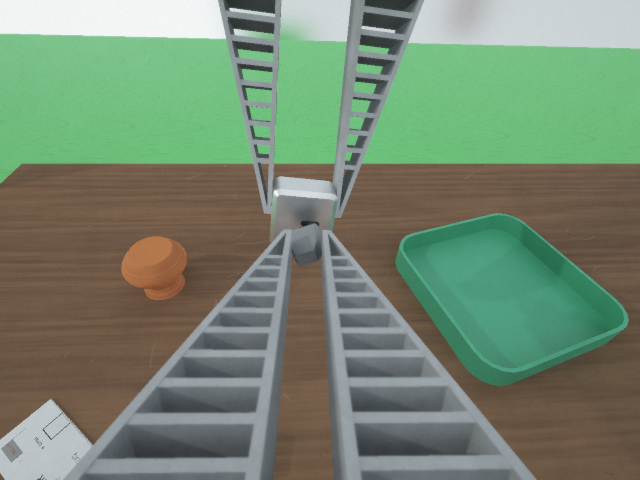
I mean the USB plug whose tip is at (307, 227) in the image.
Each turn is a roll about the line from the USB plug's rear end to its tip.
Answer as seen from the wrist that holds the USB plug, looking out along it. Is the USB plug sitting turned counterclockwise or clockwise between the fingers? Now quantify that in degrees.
20 degrees counterclockwise
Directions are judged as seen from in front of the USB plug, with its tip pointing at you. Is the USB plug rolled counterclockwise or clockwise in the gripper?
clockwise
